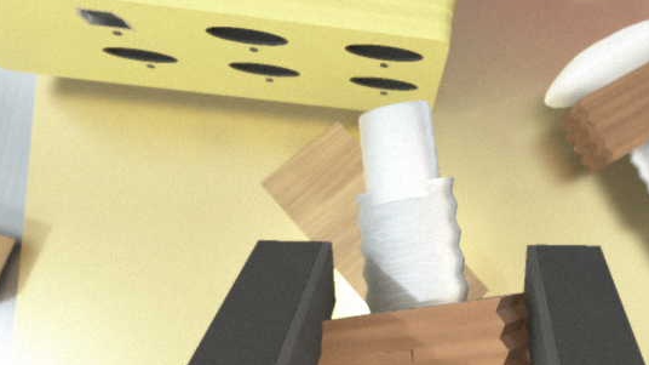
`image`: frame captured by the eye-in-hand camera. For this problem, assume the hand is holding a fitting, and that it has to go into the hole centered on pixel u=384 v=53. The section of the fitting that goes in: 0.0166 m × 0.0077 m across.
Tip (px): (393, 110)
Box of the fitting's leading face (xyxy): [359, 100, 428, 118]
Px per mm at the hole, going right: 4.4
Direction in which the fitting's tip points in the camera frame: [-0.14, -0.97, 0.20]
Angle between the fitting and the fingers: 55°
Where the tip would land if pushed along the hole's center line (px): (401, 41)
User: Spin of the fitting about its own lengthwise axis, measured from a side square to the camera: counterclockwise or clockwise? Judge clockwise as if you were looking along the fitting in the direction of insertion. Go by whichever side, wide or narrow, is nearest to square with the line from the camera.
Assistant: Counterclockwise
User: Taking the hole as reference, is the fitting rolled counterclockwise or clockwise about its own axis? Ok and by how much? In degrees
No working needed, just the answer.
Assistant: Counterclockwise, 27°
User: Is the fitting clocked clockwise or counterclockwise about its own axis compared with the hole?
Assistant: Counterclockwise
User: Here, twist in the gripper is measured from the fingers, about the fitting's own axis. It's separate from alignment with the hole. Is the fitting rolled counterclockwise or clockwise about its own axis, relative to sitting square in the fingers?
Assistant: Counterclockwise
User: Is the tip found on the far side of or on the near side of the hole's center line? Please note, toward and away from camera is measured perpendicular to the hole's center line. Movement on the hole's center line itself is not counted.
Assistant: Near side
